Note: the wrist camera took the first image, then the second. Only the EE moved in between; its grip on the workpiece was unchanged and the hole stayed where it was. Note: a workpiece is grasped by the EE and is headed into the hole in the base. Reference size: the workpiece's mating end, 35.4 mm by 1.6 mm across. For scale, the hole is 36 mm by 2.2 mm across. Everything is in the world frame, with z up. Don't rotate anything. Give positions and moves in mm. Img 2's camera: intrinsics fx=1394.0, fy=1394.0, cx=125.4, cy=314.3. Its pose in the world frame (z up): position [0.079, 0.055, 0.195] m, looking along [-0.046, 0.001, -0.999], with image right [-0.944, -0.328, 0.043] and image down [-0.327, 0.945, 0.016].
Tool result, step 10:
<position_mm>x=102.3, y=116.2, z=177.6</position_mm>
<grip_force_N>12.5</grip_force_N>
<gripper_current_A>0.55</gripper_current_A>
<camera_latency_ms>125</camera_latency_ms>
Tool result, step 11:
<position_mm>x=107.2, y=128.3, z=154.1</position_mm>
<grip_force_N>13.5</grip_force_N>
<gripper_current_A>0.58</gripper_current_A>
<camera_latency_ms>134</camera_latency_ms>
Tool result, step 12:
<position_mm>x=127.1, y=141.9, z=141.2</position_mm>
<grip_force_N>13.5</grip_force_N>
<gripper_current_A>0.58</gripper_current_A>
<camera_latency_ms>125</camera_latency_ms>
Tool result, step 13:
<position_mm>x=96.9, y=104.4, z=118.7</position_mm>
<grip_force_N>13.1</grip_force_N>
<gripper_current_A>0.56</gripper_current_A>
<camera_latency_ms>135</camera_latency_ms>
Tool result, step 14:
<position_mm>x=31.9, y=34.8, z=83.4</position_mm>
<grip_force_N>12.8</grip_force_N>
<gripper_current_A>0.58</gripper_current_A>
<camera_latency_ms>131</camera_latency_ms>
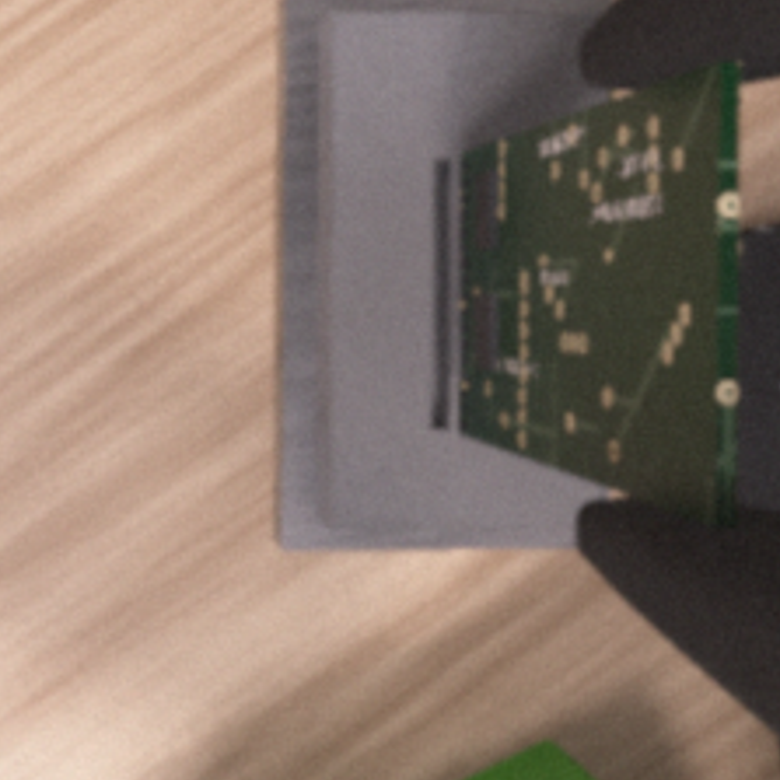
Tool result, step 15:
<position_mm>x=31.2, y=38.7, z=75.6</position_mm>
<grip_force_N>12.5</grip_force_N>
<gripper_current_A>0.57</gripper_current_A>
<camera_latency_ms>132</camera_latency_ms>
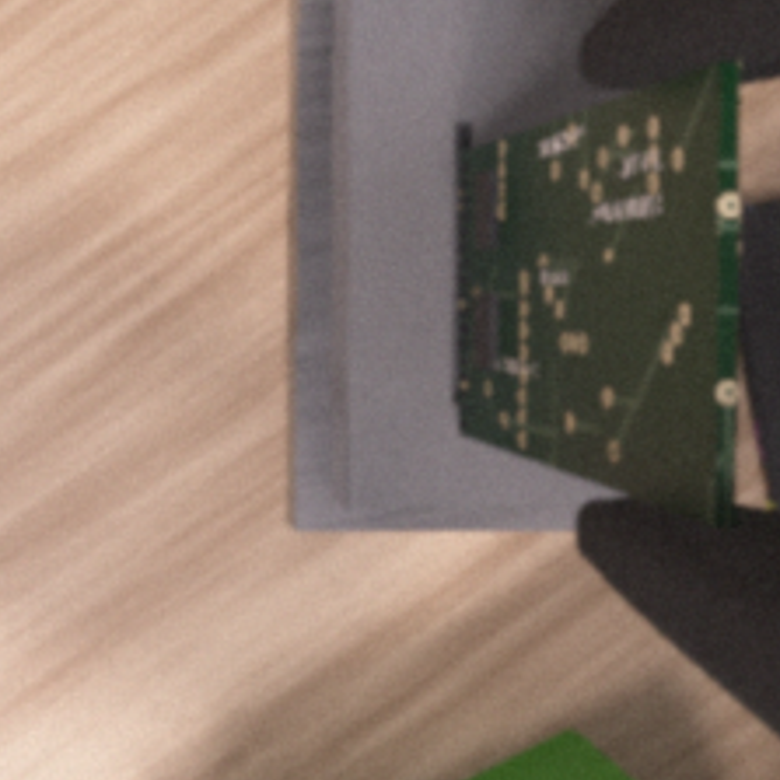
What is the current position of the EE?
x=31.2, y=38.7, z=75.6
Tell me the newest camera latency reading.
132 ms
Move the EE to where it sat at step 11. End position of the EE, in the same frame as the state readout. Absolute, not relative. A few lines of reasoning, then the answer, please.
Now at x=31.2, y=38.7, z=75.6
Move by x=76.0, y=89.6, z=78.5
x: 31.2 + 76.0 = 107.2
y: 38.7 + 89.6 = 128.3
z: 75.6 + 78.5 = 154.1
Answer: x=107.2, y=128.3, z=154.1
